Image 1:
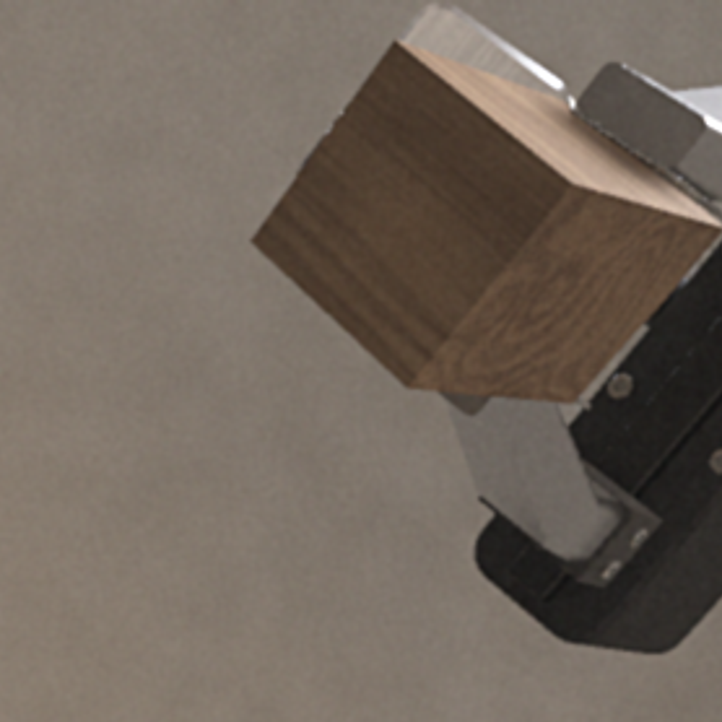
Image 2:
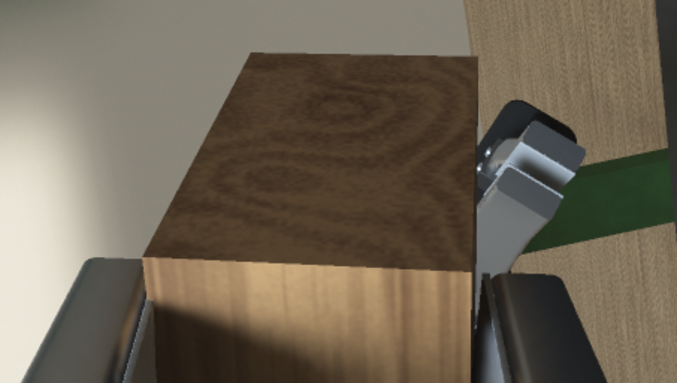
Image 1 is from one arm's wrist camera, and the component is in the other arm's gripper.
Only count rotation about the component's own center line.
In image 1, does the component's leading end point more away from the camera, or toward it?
Toward
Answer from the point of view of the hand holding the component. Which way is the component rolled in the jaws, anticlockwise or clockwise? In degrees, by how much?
Anticlockwise, 4°
